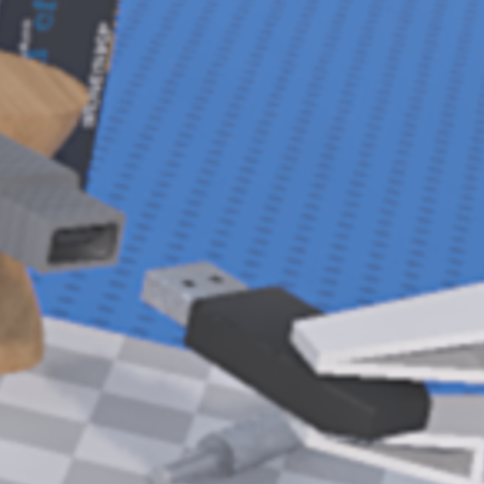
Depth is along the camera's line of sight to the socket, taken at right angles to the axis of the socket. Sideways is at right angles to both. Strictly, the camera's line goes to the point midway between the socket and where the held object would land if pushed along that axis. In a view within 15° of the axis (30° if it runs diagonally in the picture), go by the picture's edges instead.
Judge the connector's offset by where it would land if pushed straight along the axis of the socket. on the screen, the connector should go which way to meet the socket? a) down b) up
a

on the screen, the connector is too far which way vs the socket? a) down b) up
b

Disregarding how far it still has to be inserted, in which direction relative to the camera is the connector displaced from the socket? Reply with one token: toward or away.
away

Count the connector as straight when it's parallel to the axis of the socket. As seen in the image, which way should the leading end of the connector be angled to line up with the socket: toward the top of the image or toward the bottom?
bottom

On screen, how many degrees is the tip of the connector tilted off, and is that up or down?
2°, up

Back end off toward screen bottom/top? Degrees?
Toward screen bottom, 2°
